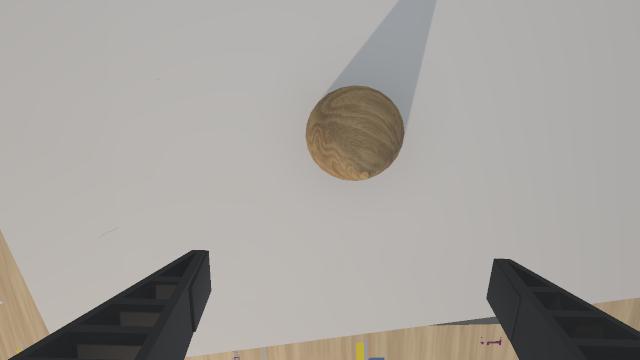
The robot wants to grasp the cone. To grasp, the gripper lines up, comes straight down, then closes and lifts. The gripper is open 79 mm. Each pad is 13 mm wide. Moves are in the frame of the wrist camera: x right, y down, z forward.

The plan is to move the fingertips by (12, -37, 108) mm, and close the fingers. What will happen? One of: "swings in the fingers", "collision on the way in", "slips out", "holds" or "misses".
holds

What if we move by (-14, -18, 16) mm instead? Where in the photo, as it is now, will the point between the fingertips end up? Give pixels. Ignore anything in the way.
(304, 208)

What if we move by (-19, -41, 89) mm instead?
(297, 149)

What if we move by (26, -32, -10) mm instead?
(451, 160)

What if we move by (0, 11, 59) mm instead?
(340, 271)

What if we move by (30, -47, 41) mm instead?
(423, 126)

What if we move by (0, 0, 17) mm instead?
(346, 263)

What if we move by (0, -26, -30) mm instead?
(359, 185)
